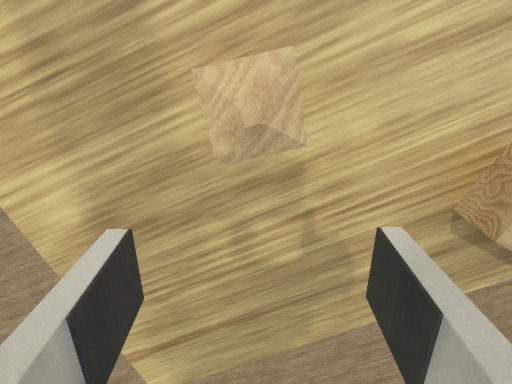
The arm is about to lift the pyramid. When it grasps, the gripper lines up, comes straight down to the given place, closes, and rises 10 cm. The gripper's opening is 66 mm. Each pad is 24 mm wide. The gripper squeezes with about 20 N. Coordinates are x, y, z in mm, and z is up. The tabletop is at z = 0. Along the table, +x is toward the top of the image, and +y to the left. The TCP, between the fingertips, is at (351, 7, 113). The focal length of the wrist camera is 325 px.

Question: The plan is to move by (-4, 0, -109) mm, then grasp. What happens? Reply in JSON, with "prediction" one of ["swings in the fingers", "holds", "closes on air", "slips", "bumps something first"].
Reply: {"prediction": "slips"}

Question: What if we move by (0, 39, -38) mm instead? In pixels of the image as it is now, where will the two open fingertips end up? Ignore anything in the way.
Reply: (70, 207) and (239, 206)

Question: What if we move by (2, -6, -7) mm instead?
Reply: (164, 247) and (382, 245)

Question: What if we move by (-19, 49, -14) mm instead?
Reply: (17, 288) and (209, 286)
